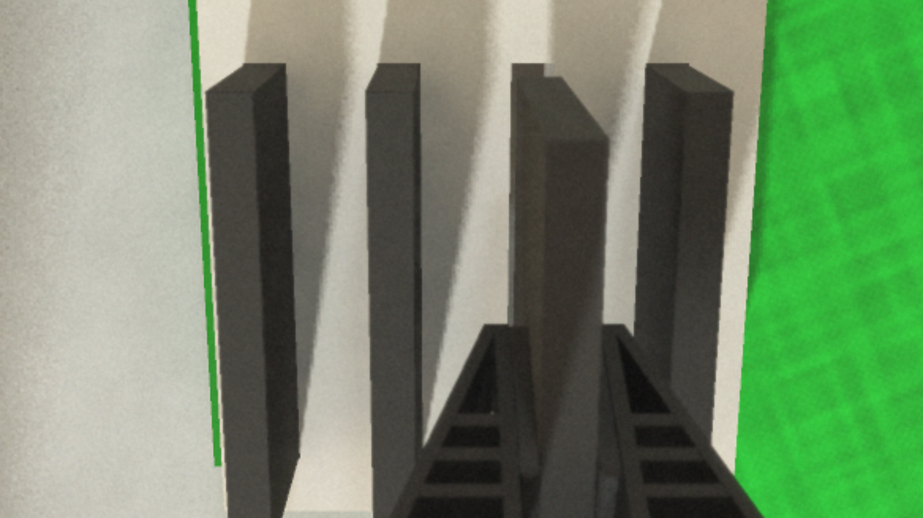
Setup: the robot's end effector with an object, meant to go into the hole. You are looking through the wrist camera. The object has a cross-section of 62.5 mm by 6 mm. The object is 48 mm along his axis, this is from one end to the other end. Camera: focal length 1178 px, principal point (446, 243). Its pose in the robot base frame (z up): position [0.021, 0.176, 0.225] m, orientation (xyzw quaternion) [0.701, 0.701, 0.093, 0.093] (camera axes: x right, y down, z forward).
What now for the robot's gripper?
It's lined up and straight, so slide it straight in.
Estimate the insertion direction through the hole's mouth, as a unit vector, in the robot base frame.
[0.00, 0.00, -1.00]
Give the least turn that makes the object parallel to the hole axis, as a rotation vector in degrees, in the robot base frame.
[0, 0, 0]
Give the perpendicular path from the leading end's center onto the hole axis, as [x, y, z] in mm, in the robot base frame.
[0.0, 0.1, 0.0]
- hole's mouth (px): (529, 270)
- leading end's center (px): (534, 298)
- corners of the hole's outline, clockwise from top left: (511, 63), (554, 63), (545, 458), (505, 458)
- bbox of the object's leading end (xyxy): [510, 76, 561, 499]
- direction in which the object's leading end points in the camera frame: [0.00, -0.26, 0.97]
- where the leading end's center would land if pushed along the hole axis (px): (528, 270)
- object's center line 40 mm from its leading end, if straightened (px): (561, 410)
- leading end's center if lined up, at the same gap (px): (535, 298)
